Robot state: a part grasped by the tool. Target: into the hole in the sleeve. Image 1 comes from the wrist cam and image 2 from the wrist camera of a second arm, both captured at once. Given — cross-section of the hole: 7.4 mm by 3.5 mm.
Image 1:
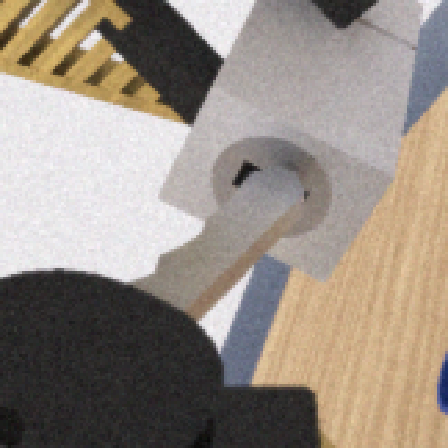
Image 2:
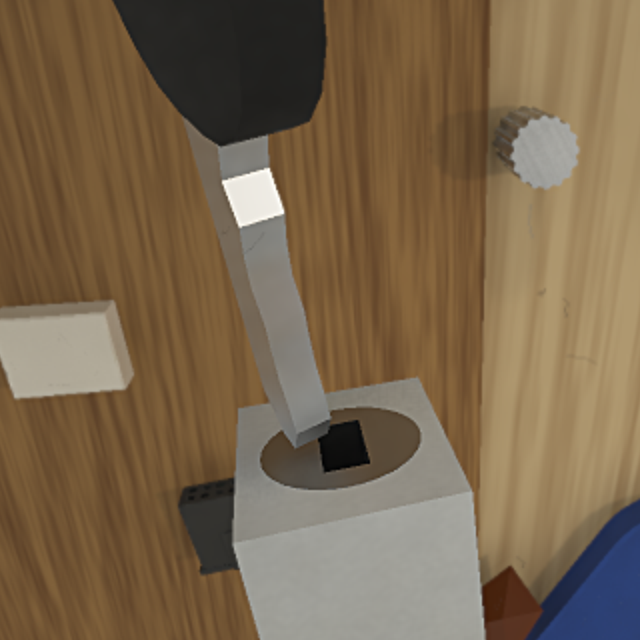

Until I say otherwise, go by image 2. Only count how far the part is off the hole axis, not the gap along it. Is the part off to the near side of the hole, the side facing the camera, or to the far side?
far
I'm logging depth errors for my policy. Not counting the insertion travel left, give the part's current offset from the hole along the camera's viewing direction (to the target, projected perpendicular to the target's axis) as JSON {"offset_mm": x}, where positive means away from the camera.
{"offset_mm": 0.9}
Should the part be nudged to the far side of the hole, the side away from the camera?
No
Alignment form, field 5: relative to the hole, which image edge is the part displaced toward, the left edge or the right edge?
Left edge
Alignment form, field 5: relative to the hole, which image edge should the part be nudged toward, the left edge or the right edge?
Right edge
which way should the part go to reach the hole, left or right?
right
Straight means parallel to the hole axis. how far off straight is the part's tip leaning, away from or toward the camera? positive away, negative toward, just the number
+17.3°
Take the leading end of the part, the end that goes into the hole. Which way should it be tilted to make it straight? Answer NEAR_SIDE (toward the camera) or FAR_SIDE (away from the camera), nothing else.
NEAR_SIDE
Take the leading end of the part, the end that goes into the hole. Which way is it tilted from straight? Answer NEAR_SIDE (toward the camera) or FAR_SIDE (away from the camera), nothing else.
FAR_SIDE
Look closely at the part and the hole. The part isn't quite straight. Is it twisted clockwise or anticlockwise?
anticlockwise
